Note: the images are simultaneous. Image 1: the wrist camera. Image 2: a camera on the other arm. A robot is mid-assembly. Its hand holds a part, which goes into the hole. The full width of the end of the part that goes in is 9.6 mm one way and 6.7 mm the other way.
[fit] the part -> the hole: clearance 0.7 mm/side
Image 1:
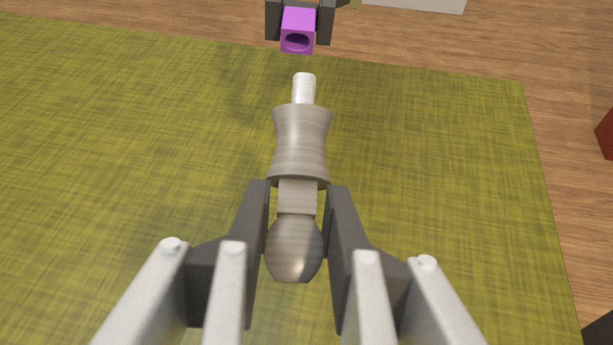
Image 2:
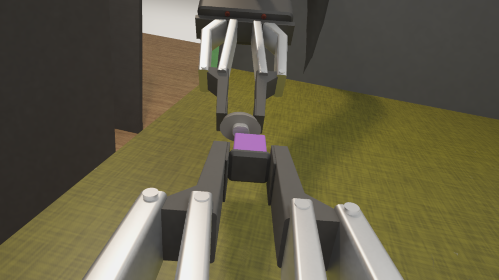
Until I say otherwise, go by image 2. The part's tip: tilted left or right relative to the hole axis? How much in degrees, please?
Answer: right, 1 deg
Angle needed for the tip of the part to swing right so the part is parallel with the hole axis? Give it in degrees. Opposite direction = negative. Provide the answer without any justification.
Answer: -1
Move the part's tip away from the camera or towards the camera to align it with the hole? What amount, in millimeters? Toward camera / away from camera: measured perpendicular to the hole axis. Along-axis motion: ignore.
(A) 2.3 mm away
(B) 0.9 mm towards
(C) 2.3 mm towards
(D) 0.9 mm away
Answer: C
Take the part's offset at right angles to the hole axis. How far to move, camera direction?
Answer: 2.3 mm toward the camera.
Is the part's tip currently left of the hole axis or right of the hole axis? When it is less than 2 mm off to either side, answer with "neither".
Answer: left
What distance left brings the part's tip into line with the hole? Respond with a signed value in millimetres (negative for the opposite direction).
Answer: -4.6
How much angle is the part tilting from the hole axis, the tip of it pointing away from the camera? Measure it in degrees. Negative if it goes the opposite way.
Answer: -16
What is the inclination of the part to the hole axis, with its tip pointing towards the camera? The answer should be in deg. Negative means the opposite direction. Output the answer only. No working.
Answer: +16
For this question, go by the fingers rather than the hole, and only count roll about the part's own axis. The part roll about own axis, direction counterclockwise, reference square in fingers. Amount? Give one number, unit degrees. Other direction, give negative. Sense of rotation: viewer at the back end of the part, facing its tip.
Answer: +1
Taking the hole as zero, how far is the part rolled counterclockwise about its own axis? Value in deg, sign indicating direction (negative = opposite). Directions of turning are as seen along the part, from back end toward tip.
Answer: 0
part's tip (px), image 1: (304,77)
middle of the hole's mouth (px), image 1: (297,42)
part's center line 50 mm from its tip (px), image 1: (297,189)
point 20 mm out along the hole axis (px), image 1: (294,69)
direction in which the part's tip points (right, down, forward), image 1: [0.05, -0.92, 0.38]
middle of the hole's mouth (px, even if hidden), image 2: (249,145)
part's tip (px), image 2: (240,132)
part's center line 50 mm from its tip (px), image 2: (240,123)
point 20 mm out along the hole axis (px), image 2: (249,129)
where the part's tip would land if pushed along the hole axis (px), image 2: (239,148)
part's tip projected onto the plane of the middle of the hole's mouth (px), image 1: (306,48)
